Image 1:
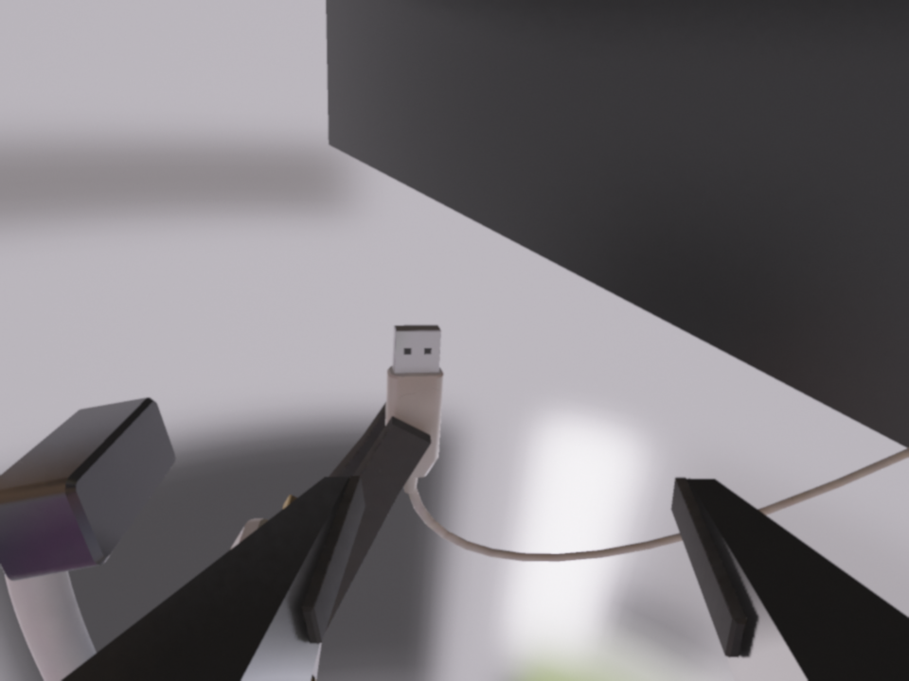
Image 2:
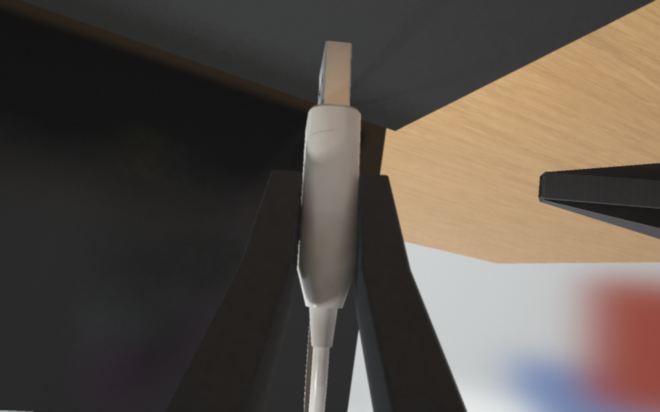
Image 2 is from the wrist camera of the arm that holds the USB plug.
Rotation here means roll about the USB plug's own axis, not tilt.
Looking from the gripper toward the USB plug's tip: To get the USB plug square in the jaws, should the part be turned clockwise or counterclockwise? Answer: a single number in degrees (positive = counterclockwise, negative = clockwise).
6
